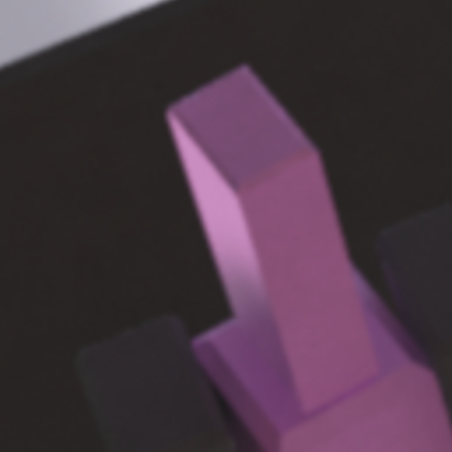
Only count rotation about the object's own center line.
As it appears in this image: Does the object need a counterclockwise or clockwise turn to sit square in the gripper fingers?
clockwise
